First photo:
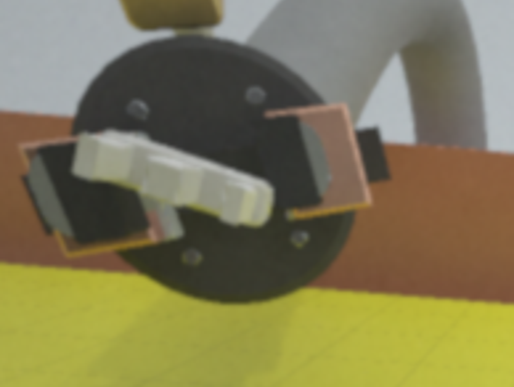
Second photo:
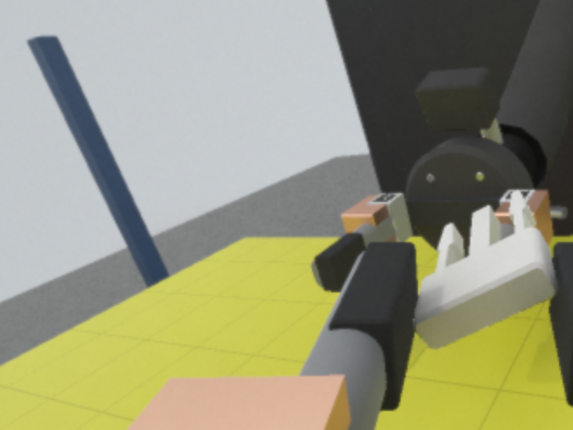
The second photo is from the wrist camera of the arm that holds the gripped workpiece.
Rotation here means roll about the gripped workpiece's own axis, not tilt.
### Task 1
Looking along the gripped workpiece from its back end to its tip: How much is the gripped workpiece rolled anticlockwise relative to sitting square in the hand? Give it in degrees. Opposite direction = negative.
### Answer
29
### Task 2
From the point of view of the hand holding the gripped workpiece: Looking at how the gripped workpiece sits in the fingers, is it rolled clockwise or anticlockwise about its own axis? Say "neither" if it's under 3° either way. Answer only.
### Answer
Anticlockwise
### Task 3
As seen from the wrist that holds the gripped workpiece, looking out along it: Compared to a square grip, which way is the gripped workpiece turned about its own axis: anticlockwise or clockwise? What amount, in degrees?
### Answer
Anticlockwise, 29°
